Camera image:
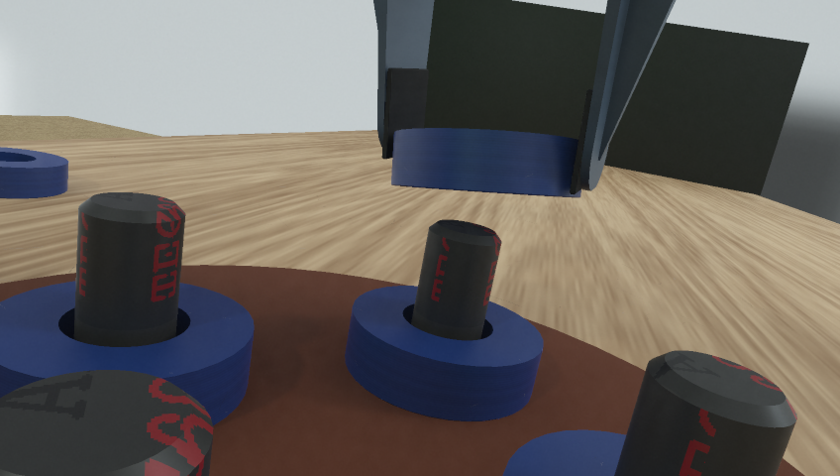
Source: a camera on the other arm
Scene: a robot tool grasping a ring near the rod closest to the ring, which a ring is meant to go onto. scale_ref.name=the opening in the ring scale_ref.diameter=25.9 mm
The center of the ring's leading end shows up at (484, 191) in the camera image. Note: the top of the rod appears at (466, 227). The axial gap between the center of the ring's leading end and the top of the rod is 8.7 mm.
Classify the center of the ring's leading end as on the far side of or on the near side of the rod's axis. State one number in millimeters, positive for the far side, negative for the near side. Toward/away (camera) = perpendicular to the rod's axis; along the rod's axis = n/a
13.7
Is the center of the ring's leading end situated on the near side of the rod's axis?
no
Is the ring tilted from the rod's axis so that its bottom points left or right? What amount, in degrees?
7 deg right
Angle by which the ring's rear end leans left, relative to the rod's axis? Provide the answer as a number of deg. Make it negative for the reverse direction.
7
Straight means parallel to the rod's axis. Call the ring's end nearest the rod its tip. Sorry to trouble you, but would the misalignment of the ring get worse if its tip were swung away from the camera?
No
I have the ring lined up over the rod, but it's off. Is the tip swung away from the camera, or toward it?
Toward the camera.
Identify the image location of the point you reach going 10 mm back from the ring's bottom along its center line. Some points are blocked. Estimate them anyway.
(486, 156)
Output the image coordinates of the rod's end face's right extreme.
(496, 233)
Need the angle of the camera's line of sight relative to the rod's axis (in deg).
78
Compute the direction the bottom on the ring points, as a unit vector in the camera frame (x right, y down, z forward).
[-0.06, 0.99, 0.10]
